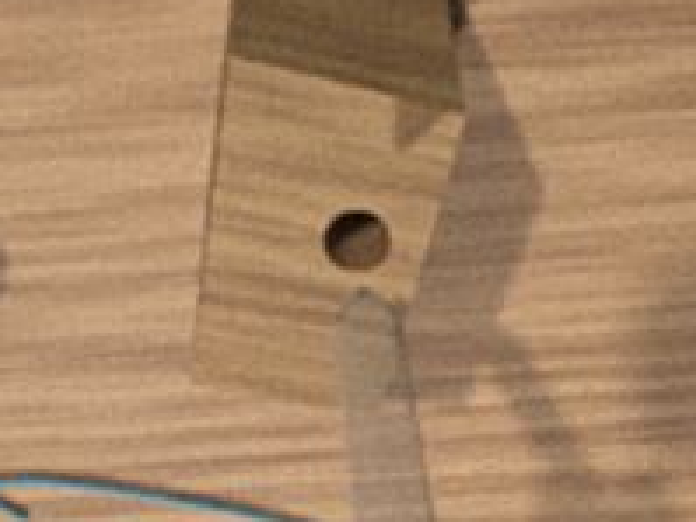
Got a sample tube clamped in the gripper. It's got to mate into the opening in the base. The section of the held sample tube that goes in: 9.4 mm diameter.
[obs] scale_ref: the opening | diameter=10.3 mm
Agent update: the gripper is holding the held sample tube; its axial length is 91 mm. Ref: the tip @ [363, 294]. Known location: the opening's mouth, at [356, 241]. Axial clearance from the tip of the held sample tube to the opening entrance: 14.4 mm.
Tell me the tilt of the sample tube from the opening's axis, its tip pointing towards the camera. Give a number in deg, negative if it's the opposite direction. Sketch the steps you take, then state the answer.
Tip at [363, 294]
30 mm back along its center line: [382, 431]
If it were straight, that would be at [371, 436]
The difference has a component of 3.9 px nearer to the camera
At about 6.2 px/mm, that's 3.9 / 6.2 = 0.6 mm
Its tail end leans asin(0.6 / 30) = 1° that way, so its tip points further from the camera
Answer: -1
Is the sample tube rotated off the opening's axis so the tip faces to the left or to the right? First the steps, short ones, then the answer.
Tip at [363, 294]
30 mm back along its center line: [382, 431]
If it were straight, that would be at [371, 436]
The difference has a component of 11.6 px to the right
At about 7.95 px/mm, that's 11.6 / 7.95 = 1.5 mm
Its tail end leans asin(1.5 / 30) = 3° that way, so its tip points to the left
Answer: Left
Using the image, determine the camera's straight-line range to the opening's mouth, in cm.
18.1 cm
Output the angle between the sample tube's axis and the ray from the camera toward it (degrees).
33
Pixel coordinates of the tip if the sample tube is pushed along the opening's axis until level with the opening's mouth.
[360, 237]
